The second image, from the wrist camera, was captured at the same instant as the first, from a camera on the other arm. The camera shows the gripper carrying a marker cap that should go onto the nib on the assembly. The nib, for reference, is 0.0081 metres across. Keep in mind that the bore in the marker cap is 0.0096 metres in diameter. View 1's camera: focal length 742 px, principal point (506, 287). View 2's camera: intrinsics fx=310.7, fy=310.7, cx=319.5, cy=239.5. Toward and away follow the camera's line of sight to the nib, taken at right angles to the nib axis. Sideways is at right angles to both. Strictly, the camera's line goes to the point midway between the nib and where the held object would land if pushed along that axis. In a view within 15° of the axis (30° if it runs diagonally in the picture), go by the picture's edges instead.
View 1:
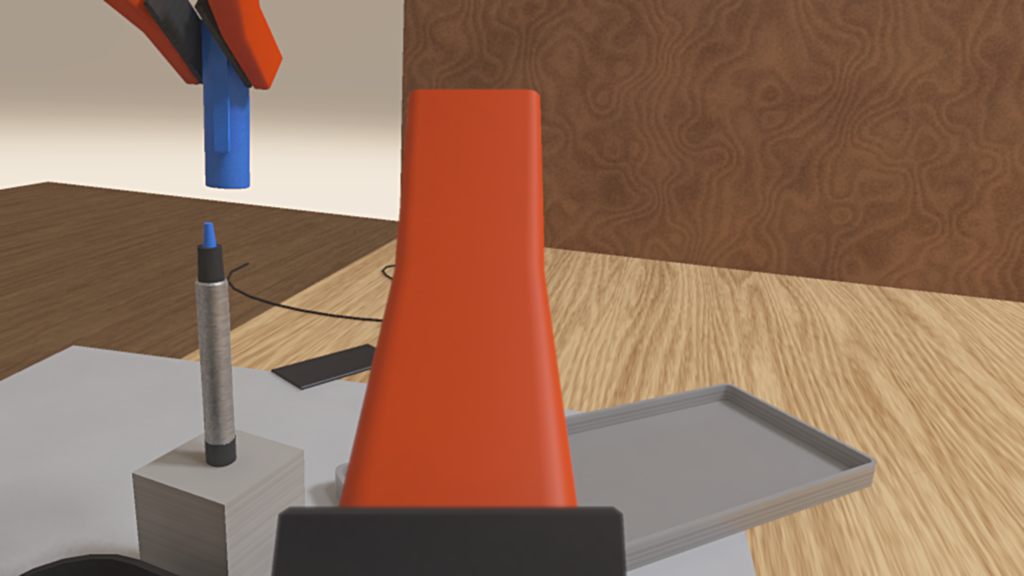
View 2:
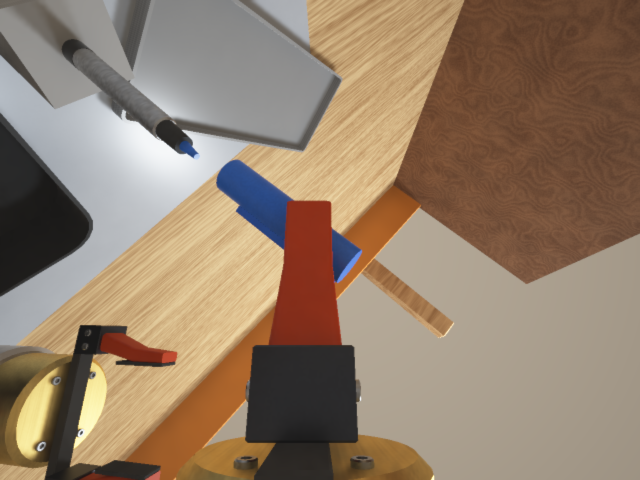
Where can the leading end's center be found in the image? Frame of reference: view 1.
(227, 186)

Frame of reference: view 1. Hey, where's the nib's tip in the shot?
(208, 223)

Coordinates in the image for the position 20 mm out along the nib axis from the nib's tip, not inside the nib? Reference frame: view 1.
(204, 158)

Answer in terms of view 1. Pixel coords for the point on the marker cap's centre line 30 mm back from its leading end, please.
(226, 87)

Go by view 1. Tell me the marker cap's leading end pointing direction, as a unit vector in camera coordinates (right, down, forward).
[-0.08, 0.97, 0.24]

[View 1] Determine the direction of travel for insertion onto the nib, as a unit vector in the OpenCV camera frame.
[-0.06, 0.96, 0.29]

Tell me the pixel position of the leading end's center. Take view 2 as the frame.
(230, 175)

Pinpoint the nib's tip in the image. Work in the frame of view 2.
(196, 156)

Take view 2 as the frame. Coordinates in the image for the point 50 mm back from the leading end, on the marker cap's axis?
(336, 256)

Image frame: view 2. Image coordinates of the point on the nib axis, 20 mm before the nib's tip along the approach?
(233, 188)

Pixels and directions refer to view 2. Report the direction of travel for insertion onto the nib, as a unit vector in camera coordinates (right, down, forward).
[-0.74, -0.62, 0.27]

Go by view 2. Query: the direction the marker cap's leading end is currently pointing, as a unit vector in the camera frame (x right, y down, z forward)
[-0.77, -0.59, 0.25]

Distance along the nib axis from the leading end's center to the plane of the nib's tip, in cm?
1.13 cm

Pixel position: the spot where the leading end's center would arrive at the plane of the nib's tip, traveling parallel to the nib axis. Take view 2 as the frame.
(210, 158)

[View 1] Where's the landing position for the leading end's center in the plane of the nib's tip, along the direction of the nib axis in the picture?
(229, 222)

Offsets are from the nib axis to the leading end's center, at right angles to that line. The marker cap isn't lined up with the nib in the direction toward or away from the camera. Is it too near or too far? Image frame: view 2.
Too far

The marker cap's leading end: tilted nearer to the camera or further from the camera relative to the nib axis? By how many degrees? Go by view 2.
nearer, 1 deg

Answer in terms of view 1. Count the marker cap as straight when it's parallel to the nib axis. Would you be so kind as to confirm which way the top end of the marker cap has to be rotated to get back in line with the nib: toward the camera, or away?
Toward

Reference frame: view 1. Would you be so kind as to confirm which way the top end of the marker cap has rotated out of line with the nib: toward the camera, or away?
Away

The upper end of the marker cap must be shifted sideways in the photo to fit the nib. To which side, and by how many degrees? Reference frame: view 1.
Left, 2°

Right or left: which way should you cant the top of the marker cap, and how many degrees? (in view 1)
Left, 2 degrees
